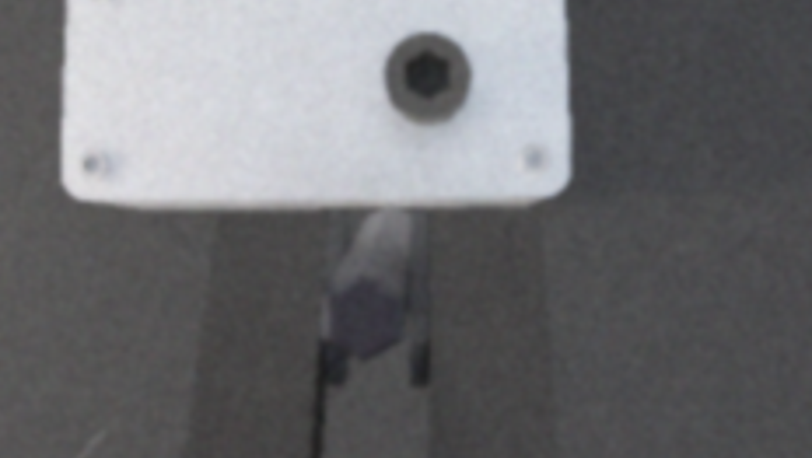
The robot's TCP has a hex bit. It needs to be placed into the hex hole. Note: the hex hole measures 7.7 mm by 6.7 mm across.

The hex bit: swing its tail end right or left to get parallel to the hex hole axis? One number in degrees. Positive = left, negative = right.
0

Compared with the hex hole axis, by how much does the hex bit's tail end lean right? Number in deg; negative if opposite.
0

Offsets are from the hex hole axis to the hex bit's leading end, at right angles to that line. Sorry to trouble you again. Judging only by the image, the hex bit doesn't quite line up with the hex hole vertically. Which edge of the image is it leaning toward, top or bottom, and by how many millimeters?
Bottom, 22.7 mm

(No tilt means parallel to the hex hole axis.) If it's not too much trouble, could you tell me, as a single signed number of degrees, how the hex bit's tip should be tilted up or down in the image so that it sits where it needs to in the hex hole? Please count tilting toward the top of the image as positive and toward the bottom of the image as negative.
-7°
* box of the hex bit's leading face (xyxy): [371, 208, 411, 250]
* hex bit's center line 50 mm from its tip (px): [373, 287]
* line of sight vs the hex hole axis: 9°
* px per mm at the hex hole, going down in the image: 6.7
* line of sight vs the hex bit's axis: 7°
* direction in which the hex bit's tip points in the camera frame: [0.05, 0.01, 1.00]

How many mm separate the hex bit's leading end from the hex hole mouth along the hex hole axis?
Hard to tell when looking along the axis: probably 0 to 15 mm. A look from the side would help.
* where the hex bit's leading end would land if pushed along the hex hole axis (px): [392, 229]
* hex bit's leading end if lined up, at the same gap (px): [427, 69]
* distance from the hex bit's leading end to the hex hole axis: 23.3 mm
